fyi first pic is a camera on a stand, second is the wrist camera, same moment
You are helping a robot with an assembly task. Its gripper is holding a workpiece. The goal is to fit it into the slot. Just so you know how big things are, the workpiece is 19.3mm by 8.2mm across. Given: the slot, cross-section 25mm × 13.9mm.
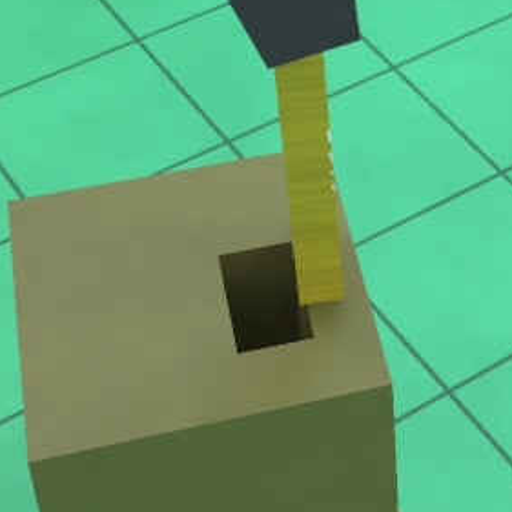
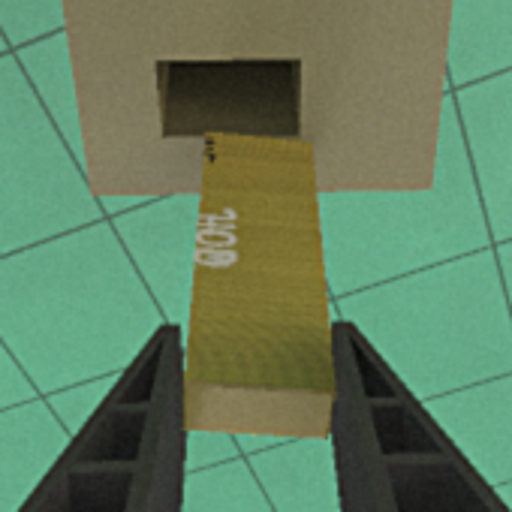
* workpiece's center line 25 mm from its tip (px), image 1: (309, 170)
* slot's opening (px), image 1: (265, 295)
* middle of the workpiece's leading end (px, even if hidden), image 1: (318, 265)
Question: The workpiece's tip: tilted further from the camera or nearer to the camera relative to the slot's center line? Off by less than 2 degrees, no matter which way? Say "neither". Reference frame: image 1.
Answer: neither
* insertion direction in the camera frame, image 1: [-0.04, 0.81, 0.59]
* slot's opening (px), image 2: (229, 99)
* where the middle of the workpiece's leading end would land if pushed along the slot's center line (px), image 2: (257, 156)
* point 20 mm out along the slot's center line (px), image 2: (230, 151)
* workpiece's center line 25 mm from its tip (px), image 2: (257, 225)
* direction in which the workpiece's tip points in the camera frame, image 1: [-0.03, 0.79, 0.61]
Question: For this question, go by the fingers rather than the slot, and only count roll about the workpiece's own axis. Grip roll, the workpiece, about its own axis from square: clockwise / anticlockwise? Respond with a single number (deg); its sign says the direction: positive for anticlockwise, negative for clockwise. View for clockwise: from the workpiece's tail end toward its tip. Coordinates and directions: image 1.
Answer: -6
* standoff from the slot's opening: 0.4 mm
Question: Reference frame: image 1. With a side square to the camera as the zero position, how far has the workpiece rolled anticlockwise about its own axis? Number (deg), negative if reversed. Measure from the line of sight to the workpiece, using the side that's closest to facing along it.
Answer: 0
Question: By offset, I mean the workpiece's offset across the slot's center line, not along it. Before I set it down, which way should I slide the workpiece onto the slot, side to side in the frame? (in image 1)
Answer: Left
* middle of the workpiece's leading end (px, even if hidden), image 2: (257, 157)
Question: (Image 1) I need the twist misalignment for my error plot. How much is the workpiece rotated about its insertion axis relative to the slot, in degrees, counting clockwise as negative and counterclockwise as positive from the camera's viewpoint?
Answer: -6°
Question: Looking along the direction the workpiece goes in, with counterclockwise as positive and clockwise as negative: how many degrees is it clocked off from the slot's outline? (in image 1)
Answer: -6°
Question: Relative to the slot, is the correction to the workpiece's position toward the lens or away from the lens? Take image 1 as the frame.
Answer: Toward the lens
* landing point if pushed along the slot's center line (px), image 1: (318, 266)
